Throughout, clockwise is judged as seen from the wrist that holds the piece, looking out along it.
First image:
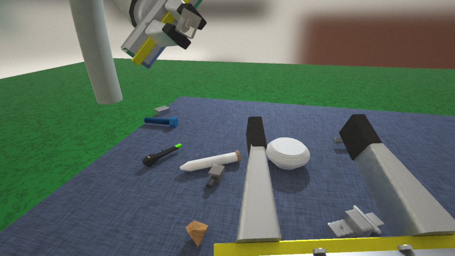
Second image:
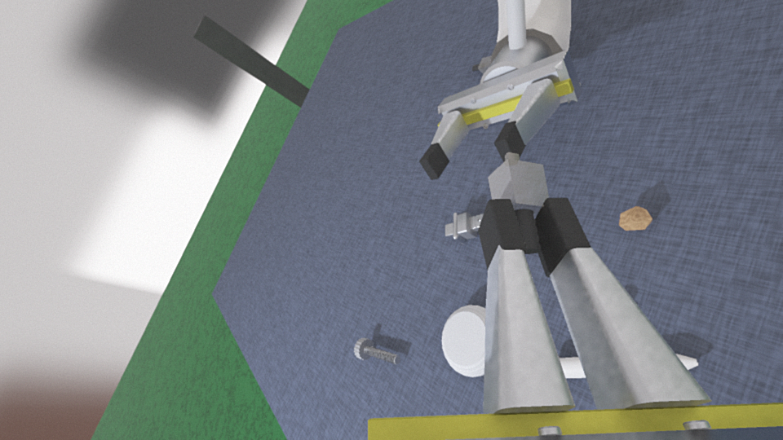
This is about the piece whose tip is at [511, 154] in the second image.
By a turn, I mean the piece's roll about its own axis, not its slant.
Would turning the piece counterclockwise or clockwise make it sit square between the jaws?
counterclockwise
